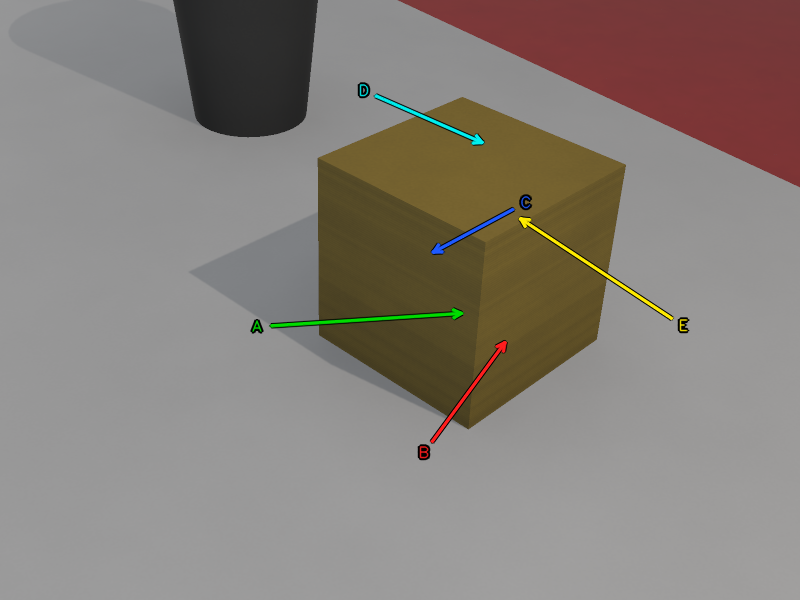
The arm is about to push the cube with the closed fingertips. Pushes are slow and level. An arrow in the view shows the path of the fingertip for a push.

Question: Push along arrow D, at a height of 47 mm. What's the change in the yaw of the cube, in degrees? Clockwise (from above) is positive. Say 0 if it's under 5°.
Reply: 27

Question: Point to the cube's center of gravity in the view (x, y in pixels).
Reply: (465, 253)
